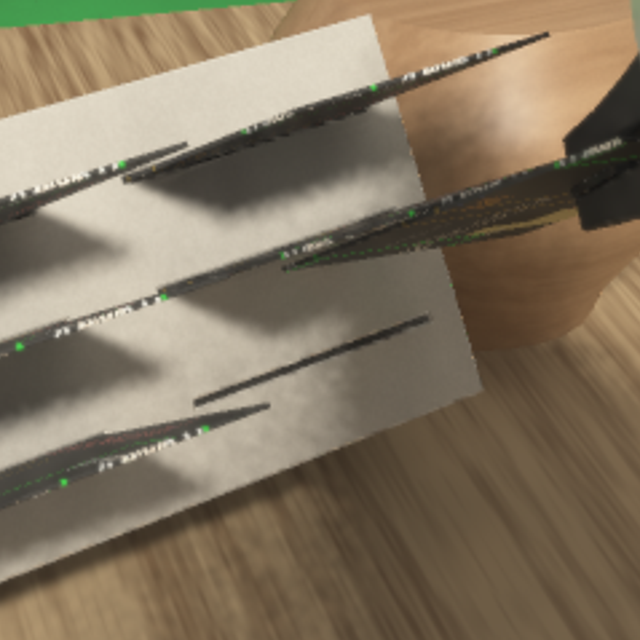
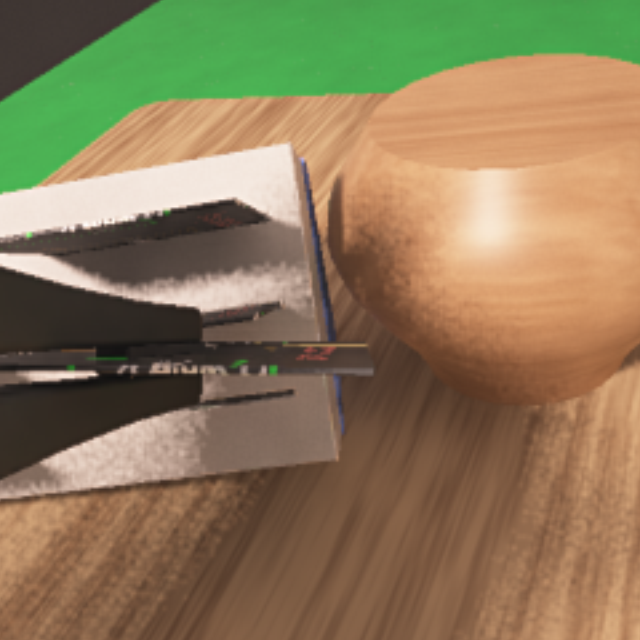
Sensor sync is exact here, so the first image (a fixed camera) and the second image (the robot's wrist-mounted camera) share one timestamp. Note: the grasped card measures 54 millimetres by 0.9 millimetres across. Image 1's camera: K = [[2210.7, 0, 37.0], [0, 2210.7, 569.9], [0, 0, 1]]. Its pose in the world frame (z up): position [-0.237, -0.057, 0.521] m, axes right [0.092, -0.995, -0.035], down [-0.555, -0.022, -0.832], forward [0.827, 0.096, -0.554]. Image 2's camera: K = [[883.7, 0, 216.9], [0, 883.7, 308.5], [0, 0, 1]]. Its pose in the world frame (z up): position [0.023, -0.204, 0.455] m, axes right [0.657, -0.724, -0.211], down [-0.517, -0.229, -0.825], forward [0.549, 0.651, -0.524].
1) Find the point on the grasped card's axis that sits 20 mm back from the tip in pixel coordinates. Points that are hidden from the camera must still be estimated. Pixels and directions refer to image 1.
[473, 225]

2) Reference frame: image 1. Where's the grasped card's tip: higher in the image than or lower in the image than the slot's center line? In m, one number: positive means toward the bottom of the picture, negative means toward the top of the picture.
-0.0150

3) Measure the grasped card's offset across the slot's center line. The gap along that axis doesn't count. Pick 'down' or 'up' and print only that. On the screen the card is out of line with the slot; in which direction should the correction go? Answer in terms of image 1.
down

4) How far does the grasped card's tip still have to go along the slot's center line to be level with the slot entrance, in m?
0.0100 m

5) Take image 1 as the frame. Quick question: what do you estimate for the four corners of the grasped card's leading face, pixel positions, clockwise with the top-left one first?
[286, 266], [512, 231], [513, 236], [287, 271]

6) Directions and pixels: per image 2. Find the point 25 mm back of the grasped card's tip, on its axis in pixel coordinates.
[224, 348]

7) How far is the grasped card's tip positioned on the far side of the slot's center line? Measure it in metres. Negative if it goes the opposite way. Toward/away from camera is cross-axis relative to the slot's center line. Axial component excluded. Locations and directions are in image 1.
0.0169

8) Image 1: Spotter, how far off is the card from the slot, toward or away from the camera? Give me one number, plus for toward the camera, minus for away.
-16.9 mm

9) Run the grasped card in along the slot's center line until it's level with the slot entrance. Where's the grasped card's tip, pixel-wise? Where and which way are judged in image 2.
[246, 339]

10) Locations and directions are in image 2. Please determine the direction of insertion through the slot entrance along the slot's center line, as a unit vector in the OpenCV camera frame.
[0.16, -0.05, 0.99]

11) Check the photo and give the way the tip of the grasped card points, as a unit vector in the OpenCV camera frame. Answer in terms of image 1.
[-0.45, 0.09, 0.89]

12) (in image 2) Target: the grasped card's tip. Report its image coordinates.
[240, 343]

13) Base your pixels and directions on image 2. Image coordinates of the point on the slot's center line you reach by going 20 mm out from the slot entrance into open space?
[160, 422]

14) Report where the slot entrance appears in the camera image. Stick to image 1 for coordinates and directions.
[315, 359]

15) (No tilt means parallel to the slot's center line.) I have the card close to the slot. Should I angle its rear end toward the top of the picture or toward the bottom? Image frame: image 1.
Bottom

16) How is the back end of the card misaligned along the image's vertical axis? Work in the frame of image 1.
Tilted up

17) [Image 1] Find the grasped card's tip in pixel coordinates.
[403, 251]

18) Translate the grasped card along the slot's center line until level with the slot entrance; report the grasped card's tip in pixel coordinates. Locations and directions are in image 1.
[370, 260]

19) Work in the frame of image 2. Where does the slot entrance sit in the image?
[179, 407]

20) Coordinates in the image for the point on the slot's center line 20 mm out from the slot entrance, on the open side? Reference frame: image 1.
[381, 344]

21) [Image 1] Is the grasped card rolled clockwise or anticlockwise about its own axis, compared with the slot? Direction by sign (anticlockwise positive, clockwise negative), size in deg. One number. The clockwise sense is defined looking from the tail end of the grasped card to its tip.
-8

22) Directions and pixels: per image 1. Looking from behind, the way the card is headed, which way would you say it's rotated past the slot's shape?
Clockwise.

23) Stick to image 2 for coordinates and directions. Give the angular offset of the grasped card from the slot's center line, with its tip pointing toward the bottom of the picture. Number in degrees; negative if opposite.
3
